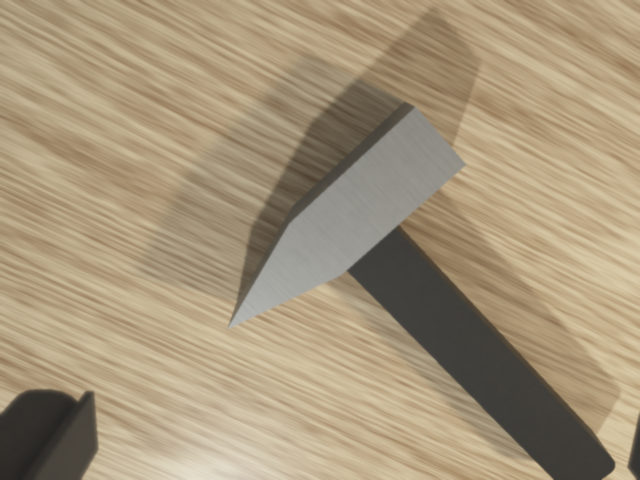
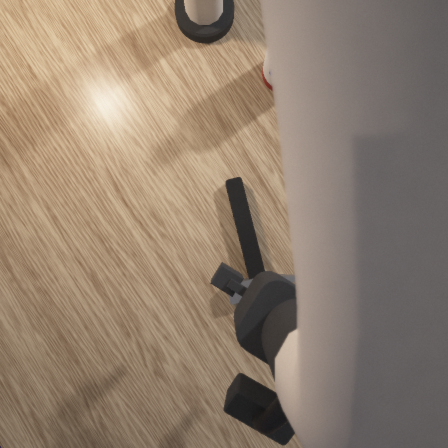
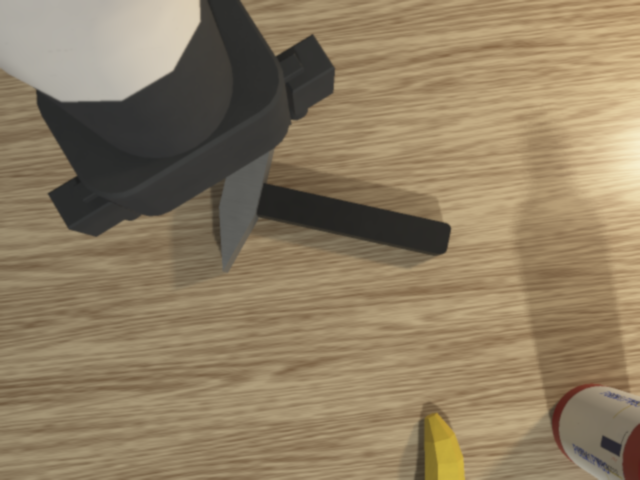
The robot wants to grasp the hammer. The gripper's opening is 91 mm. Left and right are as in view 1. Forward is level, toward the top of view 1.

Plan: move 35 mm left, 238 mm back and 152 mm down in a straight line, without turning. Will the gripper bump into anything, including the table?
Yes.
